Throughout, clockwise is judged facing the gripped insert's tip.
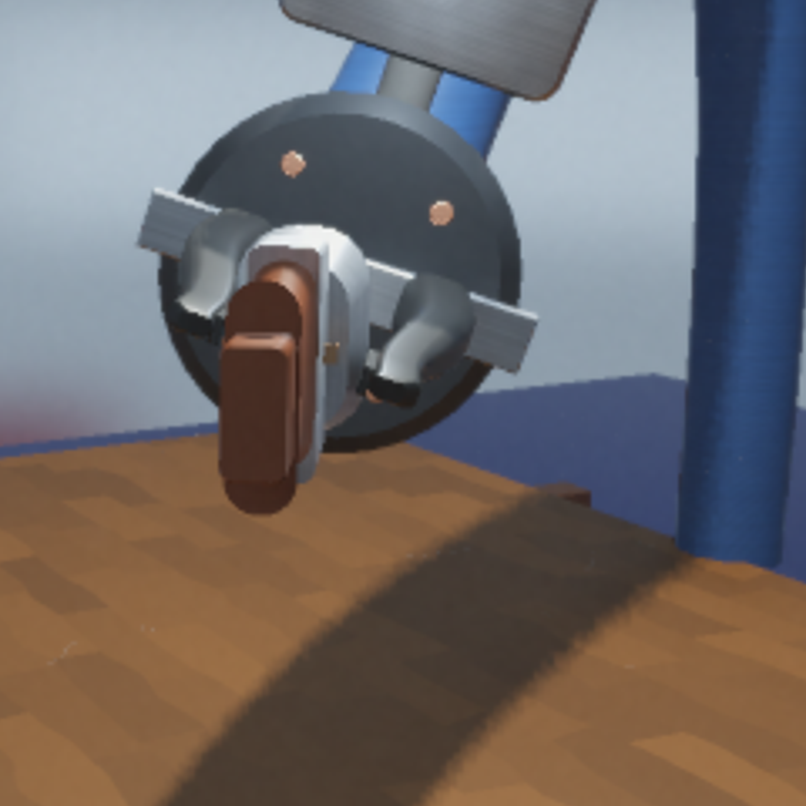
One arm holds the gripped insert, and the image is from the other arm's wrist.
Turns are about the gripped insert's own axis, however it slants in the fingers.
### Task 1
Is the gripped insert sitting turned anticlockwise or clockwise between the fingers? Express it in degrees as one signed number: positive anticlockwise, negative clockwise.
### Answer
+17.4
